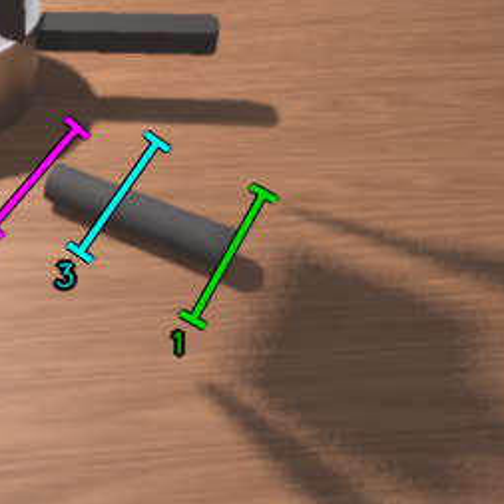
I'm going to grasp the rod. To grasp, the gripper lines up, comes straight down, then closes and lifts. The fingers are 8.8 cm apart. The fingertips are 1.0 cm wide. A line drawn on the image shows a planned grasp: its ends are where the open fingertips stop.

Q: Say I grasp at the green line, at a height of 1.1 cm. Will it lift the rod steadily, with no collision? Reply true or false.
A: true
